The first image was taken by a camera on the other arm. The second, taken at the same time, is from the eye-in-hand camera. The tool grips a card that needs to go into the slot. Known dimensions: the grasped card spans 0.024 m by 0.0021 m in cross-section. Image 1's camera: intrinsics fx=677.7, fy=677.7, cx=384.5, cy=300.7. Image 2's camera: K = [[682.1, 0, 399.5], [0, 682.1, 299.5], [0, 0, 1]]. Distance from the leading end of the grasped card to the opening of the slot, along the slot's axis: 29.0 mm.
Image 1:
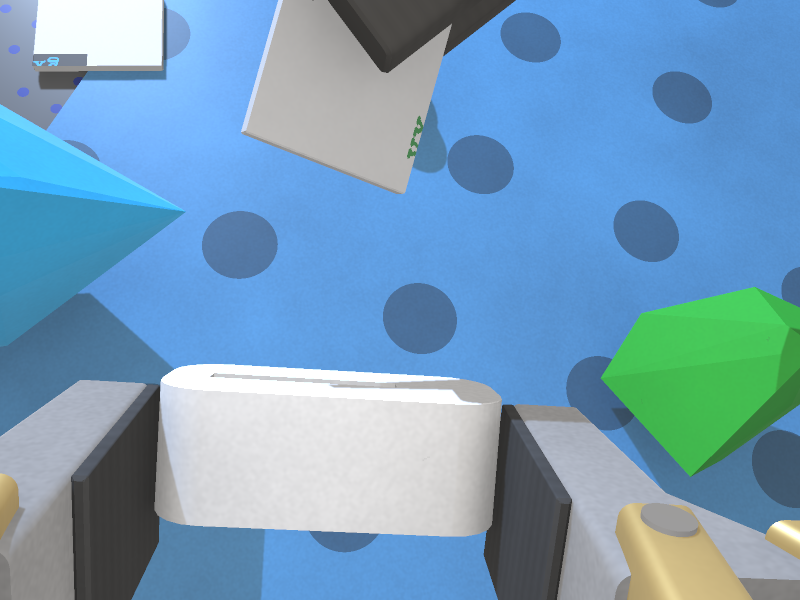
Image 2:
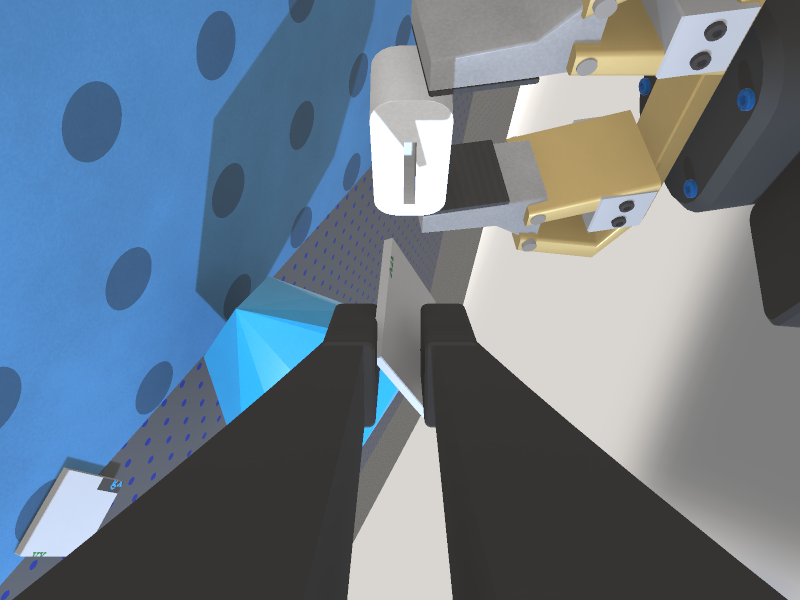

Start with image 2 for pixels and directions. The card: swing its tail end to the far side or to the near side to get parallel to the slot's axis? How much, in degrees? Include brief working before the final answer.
If it were straight, the card would be seen about 60° from end-on
It's seen about 48° from end-on
Its tail end leans 60 - 48 = 12° to the near side, so its leading end points to the far side
So: 12° to the far side
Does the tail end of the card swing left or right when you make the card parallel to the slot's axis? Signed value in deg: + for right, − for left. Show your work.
Leading end at (411,271)
30 mm back along its center line: (403,380)
If it were straight, that would be at (412,394)
The difference has a component of 8.6 px left
At about 4.77 px/mm, that's 8.6 / 4.77 = 1.8 mm
Its tail end leans asin(1.8 / 30) = 3° that way, so its leading end points right
So: +3
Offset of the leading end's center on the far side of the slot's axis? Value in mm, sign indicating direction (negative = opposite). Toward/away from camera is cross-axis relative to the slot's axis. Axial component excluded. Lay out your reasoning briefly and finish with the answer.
Image 2: leading end at (411,271), slot at (409,175)
Image 1: leading end at (327,165), slot at (304,380)
Let g be the gap along the axis, d the offset away from image 2's camera, and s the offset to the right in image 2
s ≈ 0.2 mm
In image 2 it looks 22.2 mm out along the axis: 0.79 g + 0.61 d = 22.2
In image 1 it looks 1.2 mm across the axis (right is positive): -1.0 d - 0.03 s = 1.2
Solving: g = 29.0 mm, d = -1.2 mm
So: -1.2
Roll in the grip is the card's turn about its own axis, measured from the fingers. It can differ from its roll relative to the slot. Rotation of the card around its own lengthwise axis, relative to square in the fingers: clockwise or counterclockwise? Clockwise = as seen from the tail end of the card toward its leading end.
Counterclockwise
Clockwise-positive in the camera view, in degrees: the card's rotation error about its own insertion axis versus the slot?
-26°
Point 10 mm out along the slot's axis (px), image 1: (309,307)
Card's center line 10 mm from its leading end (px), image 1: (347,94)
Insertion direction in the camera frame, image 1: [-0.07, 1.00, 0.06]
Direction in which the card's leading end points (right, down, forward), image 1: [-0.27, 0.96, -0.02]
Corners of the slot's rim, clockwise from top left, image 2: (404,142), (416,142), (414,203), (403,203)
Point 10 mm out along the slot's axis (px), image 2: (410,207)
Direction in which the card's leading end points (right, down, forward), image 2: [0.06, -0.77, 0.63]
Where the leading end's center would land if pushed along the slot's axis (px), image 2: (410,172)
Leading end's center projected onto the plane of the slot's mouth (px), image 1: (313,380)
